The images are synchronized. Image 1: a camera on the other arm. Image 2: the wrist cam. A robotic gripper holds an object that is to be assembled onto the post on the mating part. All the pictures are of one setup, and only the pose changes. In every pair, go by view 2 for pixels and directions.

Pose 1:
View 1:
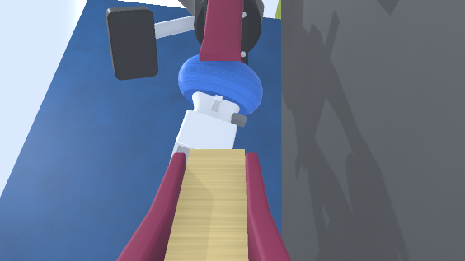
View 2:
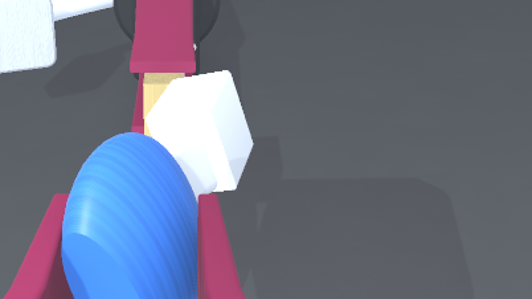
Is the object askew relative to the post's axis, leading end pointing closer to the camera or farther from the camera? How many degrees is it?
8° closer
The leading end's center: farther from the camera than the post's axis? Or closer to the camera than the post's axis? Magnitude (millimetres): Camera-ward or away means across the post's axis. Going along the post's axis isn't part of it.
9.3 mm closer
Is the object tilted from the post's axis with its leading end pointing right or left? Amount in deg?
19° right
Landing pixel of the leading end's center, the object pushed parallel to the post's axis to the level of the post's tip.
[208, 83]

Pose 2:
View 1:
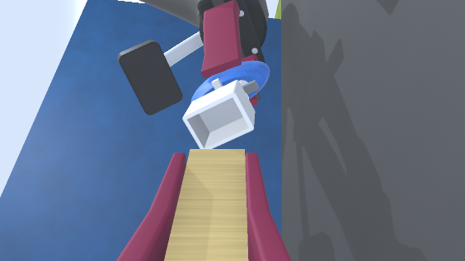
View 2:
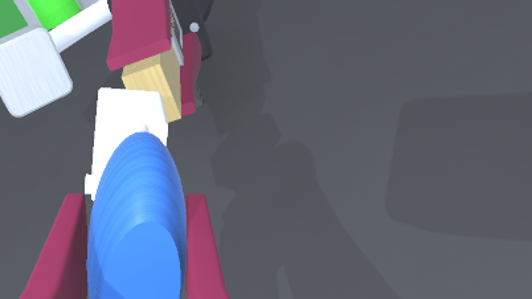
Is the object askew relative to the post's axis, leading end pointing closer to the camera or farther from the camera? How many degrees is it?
1° closer
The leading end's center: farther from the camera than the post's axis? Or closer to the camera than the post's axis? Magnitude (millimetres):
2.7 mm farther
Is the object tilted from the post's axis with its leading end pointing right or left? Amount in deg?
6° left
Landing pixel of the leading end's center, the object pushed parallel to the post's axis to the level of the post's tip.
[130, 103]

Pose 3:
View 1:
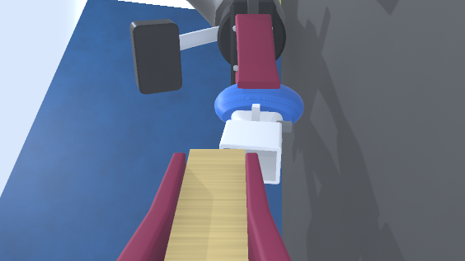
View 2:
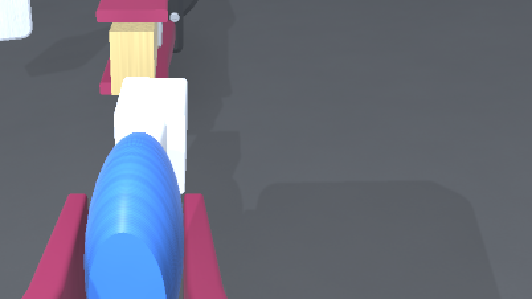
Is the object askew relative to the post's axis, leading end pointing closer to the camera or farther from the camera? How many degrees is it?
7° closer
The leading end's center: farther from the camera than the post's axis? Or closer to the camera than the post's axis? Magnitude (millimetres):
11.4 mm farther
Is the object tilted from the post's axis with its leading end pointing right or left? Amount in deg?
2° right
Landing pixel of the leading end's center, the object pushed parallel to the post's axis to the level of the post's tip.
[156, 101]

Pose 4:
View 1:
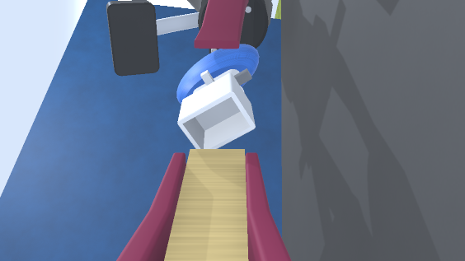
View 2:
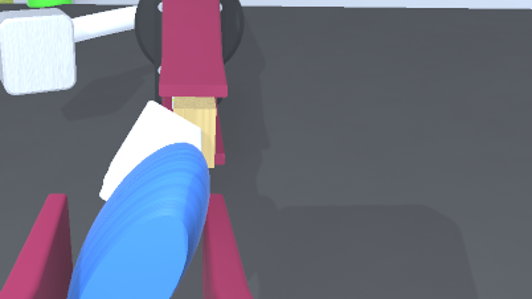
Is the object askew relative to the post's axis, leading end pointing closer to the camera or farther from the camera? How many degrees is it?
3° farther
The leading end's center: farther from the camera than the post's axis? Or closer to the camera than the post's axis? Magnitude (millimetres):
0.4 mm closer
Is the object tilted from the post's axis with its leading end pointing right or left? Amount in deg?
1° right
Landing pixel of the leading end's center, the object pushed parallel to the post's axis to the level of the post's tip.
[156, 136]
